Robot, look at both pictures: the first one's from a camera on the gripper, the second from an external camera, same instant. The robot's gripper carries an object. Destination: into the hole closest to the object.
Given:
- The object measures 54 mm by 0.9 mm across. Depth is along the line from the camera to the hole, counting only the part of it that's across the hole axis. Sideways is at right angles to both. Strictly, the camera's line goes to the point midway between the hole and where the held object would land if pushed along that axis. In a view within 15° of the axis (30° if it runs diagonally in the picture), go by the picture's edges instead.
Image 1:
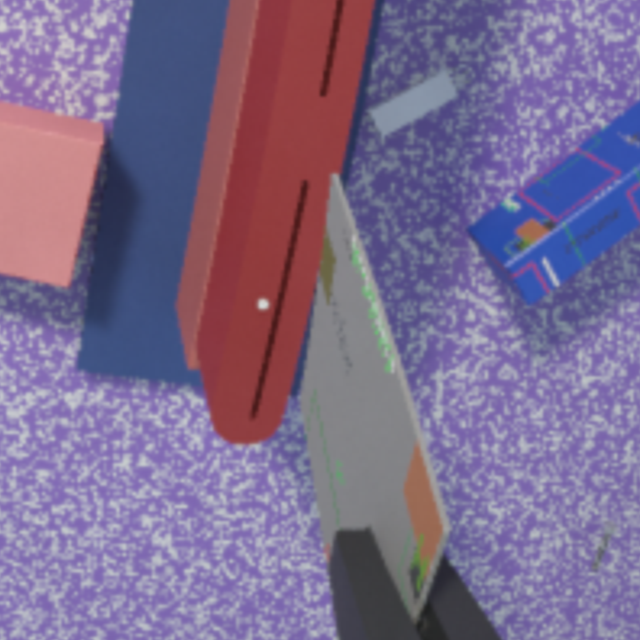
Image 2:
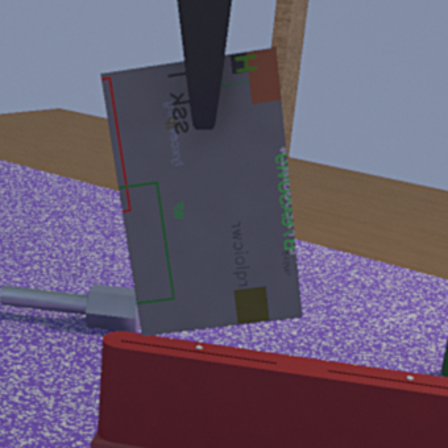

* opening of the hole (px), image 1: (279, 306)
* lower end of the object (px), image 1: (317, 295)
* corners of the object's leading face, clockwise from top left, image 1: (331, 179), (336, 179), (304, 396), (300, 396)
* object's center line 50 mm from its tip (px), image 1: (359, 477)
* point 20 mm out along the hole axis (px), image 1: (296, 346)
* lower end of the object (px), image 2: (221, 326)
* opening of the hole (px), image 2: (197, 351)
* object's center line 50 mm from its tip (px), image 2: (202, 178)
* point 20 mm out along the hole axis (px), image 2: (202, 297)
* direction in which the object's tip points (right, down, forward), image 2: [0.15, 0.93, 0.34]
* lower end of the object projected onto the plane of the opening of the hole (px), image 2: (218, 359)
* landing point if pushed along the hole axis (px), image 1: (306, 274)
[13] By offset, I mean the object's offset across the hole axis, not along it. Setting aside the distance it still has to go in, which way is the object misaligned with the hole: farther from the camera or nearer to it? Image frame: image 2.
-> Nearer
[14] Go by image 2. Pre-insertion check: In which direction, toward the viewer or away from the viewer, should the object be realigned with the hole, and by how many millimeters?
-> Away from the viewer, 5 mm
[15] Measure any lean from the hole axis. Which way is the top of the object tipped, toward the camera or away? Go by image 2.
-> away
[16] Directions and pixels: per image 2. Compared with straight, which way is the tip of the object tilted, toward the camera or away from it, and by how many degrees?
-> Toward the camera, 2°
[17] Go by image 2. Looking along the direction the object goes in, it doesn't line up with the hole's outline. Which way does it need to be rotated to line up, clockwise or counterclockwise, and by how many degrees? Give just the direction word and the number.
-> clockwise 8
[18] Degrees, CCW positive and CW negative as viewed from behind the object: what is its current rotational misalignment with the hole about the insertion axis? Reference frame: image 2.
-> 8°
